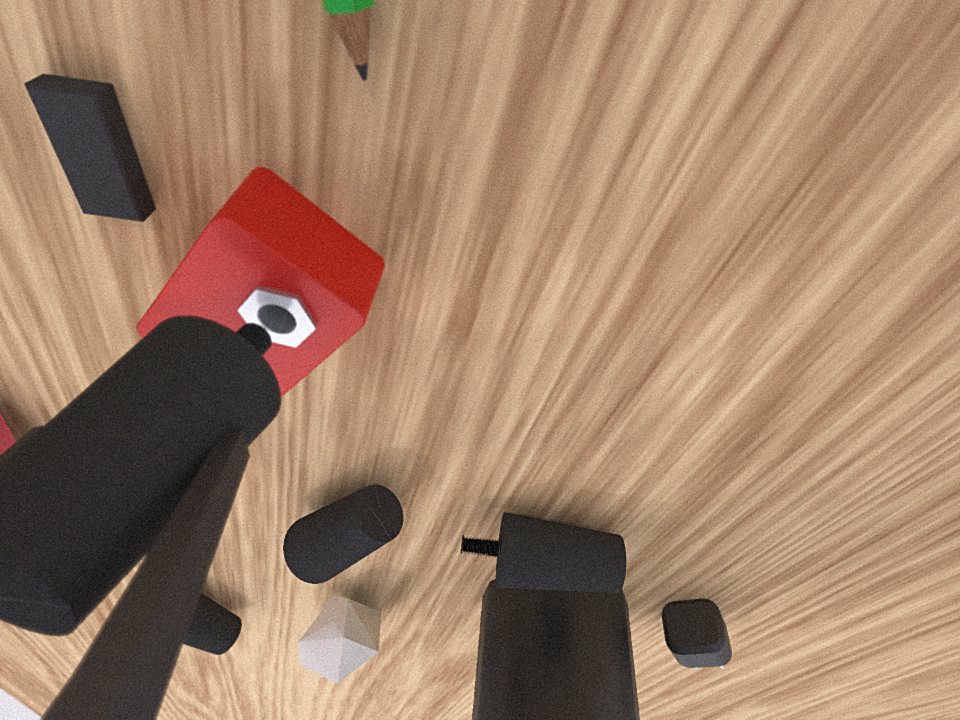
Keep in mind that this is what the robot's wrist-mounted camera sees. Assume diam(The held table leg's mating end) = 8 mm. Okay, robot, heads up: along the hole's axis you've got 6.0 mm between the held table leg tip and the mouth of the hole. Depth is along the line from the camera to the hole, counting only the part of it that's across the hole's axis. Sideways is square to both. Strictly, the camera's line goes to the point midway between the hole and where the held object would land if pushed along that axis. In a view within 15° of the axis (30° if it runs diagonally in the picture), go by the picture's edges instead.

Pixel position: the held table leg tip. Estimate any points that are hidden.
[257, 336]
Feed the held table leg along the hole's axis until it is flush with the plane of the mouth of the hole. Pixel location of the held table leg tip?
[266, 319]
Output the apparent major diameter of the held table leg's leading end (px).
34 px
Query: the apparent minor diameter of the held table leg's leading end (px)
23 px
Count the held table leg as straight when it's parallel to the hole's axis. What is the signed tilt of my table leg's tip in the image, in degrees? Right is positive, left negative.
11.8°
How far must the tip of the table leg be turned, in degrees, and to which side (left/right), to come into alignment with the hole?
11.8 degrees, left
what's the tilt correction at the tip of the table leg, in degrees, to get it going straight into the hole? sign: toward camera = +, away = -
+3.5°
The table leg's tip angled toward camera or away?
away
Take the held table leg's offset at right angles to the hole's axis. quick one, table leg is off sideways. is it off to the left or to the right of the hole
to the left
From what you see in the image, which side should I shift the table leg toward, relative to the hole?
The right
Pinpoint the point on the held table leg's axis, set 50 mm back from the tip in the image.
[89, 499]
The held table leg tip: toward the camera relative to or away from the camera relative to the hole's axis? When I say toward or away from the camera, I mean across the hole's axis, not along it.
Away
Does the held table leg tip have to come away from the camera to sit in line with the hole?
No
